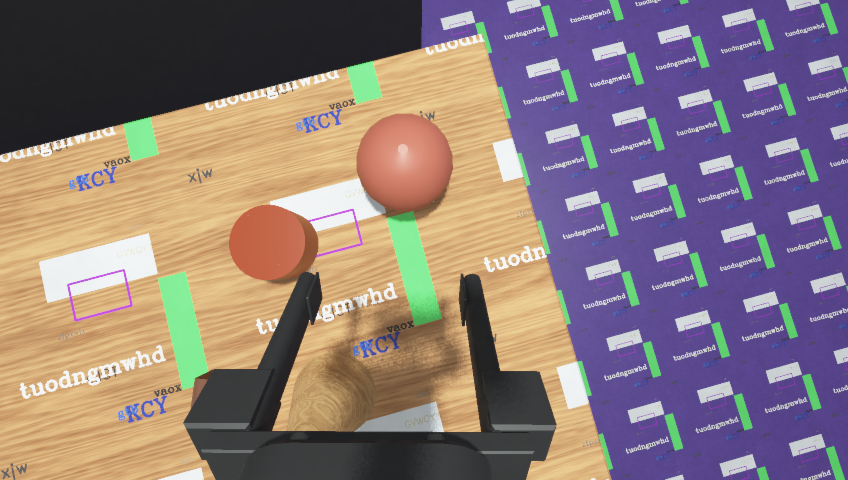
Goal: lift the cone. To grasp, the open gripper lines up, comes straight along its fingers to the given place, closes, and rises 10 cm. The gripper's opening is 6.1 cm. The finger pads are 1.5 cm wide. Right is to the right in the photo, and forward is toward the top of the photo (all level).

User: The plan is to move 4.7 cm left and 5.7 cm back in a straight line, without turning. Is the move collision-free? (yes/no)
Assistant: yes
